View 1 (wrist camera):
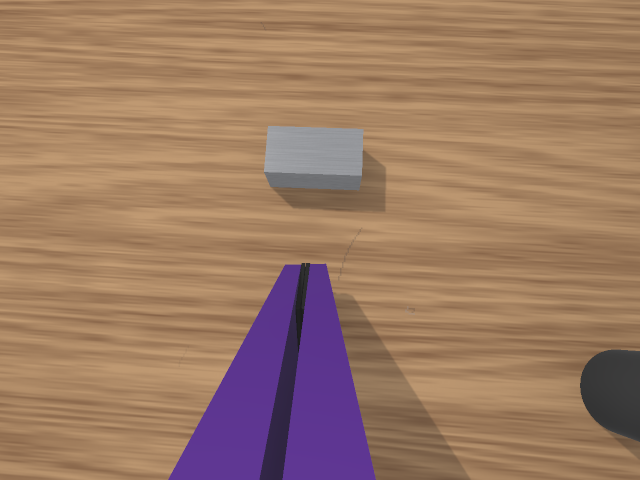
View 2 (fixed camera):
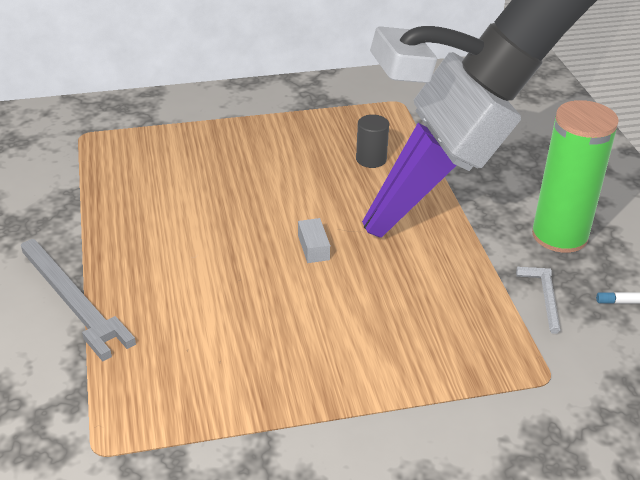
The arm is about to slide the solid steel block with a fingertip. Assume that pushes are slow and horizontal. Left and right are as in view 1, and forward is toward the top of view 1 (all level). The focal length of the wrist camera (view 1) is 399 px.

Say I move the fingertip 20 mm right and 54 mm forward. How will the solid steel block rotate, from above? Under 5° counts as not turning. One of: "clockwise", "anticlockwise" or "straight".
anticlockwise
